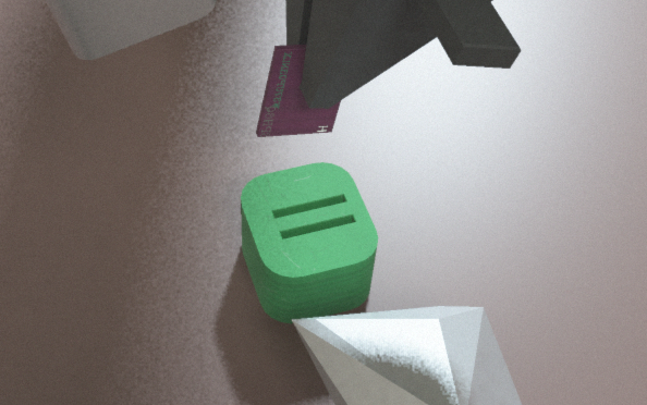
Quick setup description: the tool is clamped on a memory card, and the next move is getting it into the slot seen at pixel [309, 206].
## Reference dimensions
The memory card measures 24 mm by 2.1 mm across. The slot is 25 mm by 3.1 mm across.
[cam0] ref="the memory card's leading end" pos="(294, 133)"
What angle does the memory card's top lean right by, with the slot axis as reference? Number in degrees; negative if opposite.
9
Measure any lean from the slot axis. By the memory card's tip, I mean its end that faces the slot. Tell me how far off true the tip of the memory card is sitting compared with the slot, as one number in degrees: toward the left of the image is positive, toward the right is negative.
9°
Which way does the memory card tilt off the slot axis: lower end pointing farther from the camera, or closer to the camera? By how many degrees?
closer, 7°
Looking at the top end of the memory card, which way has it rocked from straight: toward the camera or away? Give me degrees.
Away from the camera, 7°
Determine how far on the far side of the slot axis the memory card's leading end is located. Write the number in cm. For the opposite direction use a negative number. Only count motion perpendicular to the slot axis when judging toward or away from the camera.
0.03
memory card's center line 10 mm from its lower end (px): (300, 107)
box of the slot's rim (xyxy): [271, 194, 346, 218]
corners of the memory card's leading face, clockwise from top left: (255, 133), (329, 128), (331, 132), (257, 137)
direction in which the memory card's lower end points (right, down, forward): [-0.18, 0.65, 0.74]
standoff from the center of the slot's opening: 3.44 cm
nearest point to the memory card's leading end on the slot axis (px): (313, 134)
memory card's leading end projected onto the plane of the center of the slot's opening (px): (291, 204)
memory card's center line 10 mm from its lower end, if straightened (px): (294, 109)
